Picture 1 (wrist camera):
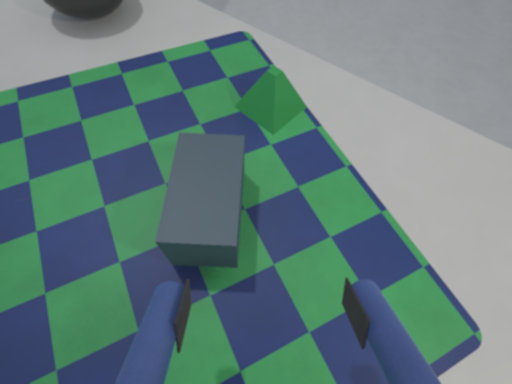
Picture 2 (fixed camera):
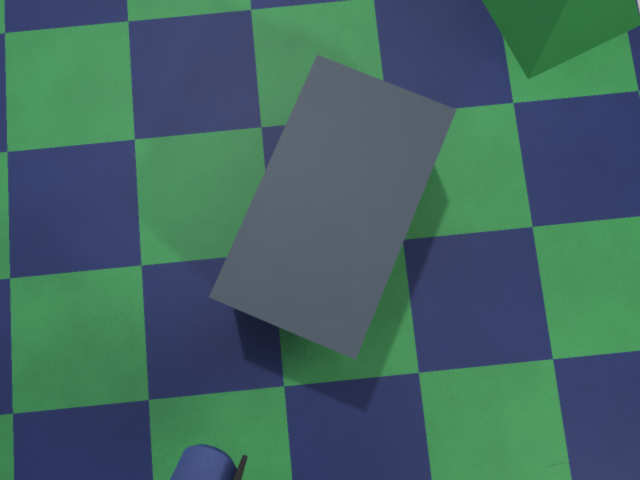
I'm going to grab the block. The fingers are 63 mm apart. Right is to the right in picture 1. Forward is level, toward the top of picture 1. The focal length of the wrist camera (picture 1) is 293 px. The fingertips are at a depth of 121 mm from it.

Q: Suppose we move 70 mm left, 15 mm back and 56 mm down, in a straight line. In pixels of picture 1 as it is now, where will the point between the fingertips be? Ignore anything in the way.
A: [132, 339]

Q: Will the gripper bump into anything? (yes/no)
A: no
